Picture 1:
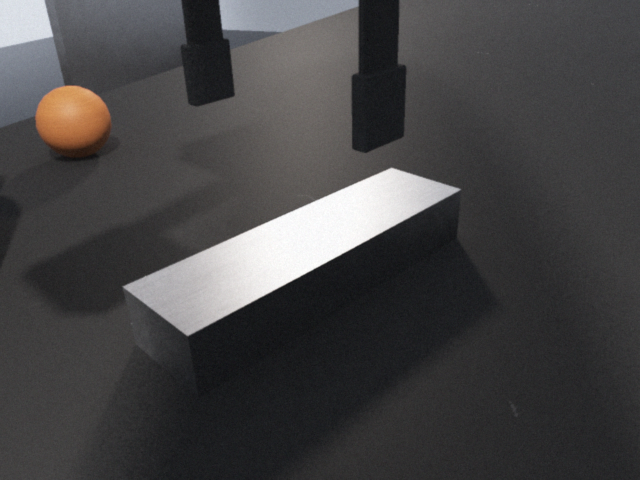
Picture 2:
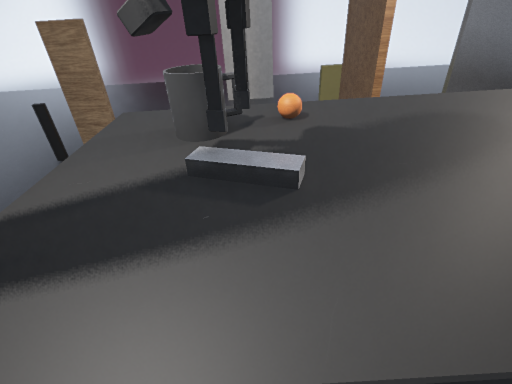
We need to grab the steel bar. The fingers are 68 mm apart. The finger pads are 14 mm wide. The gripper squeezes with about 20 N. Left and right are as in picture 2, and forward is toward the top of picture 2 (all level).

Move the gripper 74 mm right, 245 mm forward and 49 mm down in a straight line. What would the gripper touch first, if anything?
The ball
